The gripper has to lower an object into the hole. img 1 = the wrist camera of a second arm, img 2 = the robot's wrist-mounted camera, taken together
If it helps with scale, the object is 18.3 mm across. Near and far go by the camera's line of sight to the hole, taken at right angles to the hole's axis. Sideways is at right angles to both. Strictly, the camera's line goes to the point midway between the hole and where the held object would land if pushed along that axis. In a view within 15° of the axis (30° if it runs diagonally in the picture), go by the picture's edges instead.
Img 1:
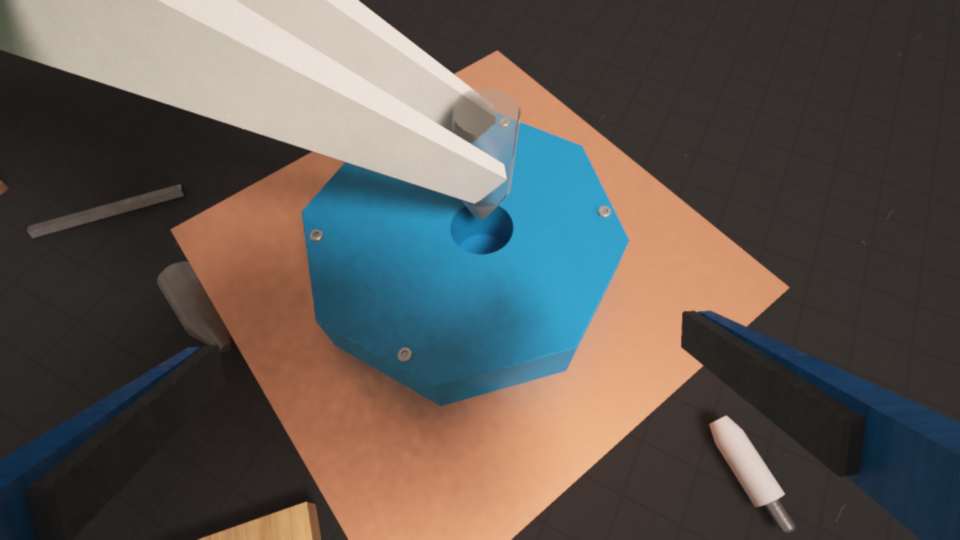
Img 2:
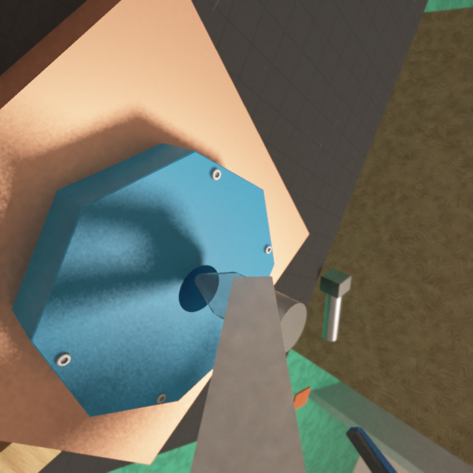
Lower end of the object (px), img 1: (480, 214)
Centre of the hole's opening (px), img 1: (481, 227)
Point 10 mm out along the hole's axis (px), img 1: (481, 210)
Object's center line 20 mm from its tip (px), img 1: (482, 176)
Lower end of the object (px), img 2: (199, 278)
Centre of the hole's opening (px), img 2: (199, 288)
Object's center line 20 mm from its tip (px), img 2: (233, 297)
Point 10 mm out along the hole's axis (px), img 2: (214, 298)
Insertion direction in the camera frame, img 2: [-0.69, -0.31, 0.66]
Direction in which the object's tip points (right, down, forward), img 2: [-0.73, -0.28, 0.62]
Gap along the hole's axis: 0.3 mm
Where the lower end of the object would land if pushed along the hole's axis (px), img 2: (198, 278)
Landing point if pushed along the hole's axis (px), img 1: (480, 214)
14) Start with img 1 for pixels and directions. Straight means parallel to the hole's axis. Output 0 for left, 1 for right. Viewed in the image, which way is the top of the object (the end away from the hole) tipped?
1
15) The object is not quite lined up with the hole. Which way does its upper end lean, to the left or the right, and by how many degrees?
To the right, 3°
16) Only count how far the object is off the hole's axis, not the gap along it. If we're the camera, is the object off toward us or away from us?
away from us
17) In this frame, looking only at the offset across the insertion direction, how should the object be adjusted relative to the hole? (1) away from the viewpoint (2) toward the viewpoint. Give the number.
2
